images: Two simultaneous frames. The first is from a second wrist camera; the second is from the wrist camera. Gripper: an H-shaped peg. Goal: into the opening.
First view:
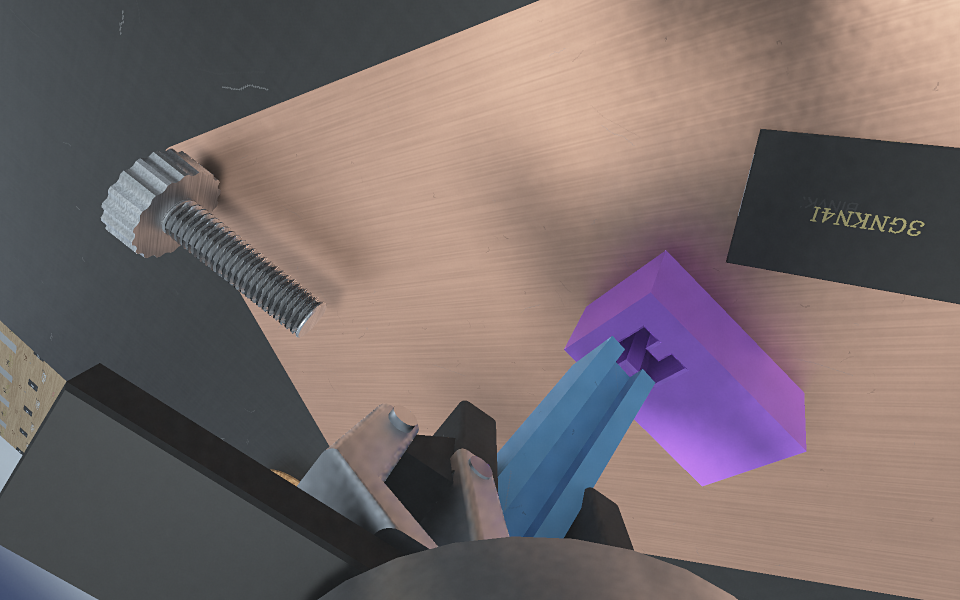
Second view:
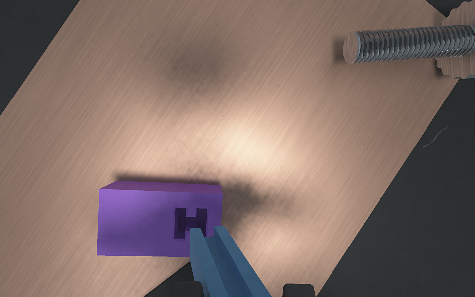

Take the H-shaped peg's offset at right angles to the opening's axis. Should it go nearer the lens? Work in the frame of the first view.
No
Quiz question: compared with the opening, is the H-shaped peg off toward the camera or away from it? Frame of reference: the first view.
Toward it
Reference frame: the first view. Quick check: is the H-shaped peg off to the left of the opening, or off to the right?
It's off to the left.
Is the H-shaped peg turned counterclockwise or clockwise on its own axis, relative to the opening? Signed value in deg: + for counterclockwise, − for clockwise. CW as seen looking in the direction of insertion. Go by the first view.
4
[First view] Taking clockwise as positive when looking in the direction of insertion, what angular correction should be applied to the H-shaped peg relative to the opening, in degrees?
4°
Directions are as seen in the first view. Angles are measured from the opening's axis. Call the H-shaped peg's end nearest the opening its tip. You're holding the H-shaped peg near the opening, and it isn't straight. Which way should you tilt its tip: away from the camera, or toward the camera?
toward
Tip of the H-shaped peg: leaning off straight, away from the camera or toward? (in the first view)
Away
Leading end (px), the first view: x=612, y=372
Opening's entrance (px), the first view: x=641, y=362
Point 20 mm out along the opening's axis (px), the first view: x=628, y=402
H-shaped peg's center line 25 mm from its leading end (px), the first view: x=578, y=420
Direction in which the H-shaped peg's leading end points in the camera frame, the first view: [0.53, -0.39, 0.75]
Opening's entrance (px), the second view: x=190, y=224
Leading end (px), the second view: x=207, y=243
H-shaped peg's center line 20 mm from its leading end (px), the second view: x=214, y=260
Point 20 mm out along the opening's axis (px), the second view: x=187, y=236
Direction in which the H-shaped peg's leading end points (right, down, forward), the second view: [-0.27, -0.05, 0.96]
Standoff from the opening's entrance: 19.5 mm
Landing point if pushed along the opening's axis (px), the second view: x=207, y=230
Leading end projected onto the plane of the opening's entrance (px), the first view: x=627, y=335
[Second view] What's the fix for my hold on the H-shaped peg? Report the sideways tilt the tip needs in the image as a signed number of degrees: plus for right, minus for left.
10°
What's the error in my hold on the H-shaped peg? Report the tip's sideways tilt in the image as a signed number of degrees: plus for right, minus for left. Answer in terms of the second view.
-10°
